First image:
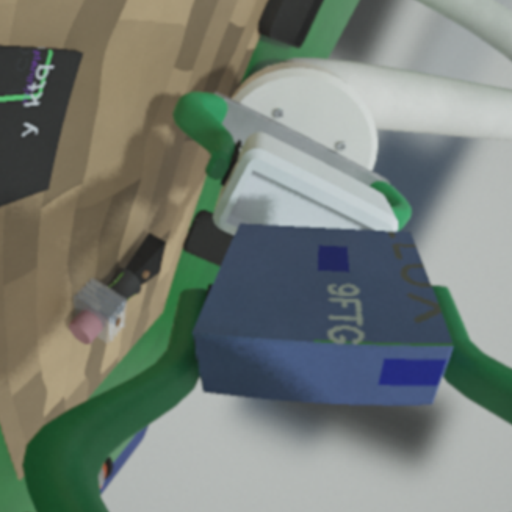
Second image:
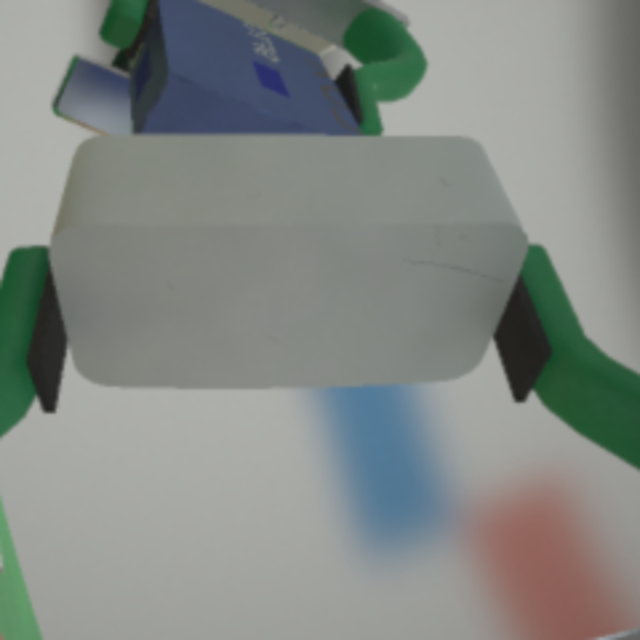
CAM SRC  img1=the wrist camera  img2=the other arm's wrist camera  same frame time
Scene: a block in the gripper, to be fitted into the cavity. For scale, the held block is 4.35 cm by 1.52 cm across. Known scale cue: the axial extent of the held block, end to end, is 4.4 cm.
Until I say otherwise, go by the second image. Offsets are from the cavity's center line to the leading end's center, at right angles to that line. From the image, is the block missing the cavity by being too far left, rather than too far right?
Yes

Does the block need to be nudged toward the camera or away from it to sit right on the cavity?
Toward it

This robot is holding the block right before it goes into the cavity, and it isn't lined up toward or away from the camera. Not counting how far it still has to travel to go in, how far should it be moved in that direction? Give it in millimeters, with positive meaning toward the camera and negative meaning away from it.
+8 mm

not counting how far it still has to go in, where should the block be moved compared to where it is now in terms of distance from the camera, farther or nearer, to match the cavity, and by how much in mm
nearer, 8 mm

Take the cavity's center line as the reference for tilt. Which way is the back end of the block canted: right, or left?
It's canted left.
